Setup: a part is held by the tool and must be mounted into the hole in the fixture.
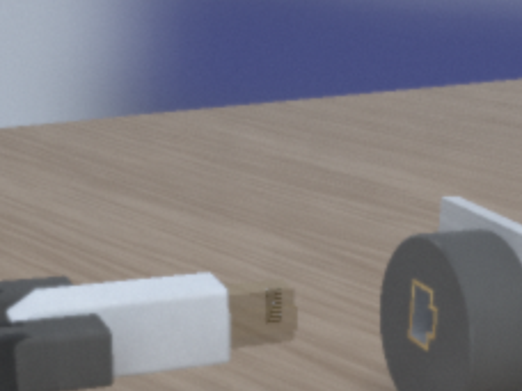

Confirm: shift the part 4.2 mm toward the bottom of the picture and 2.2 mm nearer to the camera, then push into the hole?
No. Swing the part's tail end 2° nearer to the camera, pivoting on its leading end. Then make that move, and slide it straight in.

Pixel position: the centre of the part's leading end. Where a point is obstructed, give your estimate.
(288, 309)

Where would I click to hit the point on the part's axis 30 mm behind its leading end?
(149, 326)

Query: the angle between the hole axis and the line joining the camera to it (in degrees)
61°

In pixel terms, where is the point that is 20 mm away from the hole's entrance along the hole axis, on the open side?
(339, 324)

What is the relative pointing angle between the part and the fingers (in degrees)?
3°

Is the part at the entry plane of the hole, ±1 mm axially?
No

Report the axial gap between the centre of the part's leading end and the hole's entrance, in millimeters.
30.5 mm

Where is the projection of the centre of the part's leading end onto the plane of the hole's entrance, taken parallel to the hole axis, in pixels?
(414, 296)

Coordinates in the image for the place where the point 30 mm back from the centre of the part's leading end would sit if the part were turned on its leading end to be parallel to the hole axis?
(150, 324)
